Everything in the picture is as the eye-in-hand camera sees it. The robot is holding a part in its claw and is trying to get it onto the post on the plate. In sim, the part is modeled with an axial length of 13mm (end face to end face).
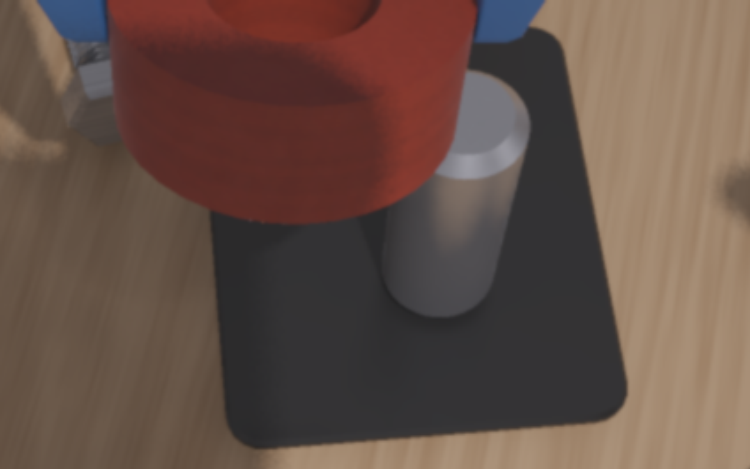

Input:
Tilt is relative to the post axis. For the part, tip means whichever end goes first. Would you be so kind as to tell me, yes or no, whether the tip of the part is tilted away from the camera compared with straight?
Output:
No

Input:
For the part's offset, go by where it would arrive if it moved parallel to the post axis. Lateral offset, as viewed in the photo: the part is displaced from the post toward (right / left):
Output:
Left

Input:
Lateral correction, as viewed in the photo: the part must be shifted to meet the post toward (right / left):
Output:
Right

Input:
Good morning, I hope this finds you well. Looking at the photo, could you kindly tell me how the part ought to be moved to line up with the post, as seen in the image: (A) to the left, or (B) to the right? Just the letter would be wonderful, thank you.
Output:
B

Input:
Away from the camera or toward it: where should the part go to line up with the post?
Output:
Away from it
